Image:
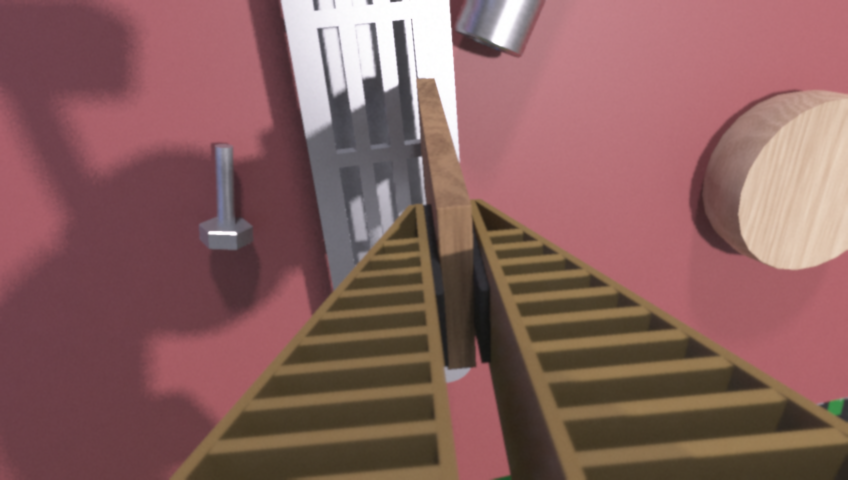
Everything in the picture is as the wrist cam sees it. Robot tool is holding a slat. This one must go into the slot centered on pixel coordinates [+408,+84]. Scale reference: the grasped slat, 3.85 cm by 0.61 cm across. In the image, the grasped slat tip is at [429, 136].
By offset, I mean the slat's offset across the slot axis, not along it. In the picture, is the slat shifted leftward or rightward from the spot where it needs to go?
It's shifted rightward.
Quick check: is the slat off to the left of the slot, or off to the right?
It's off to the right.
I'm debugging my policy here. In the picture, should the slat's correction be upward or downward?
Upward
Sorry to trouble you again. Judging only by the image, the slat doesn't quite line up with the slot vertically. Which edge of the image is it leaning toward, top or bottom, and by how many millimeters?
Bottom, 16.6 mm
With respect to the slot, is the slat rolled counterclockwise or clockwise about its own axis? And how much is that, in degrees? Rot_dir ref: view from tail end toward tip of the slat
0°
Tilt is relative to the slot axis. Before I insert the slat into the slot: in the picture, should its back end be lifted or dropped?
Lifted
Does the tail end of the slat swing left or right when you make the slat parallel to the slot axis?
right
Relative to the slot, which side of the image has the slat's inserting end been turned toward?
Right
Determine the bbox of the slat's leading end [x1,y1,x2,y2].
[415, 76, 441, 189]
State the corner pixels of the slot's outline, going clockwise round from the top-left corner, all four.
[391, 20], [412, 17], [424, 142], [404, 145]
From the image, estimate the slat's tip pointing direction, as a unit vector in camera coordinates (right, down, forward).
[-0.06, -0.51, 0.86]
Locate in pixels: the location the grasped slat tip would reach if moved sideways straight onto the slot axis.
[409, 85]
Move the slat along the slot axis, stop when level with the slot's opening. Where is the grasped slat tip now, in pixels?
[427, 134]
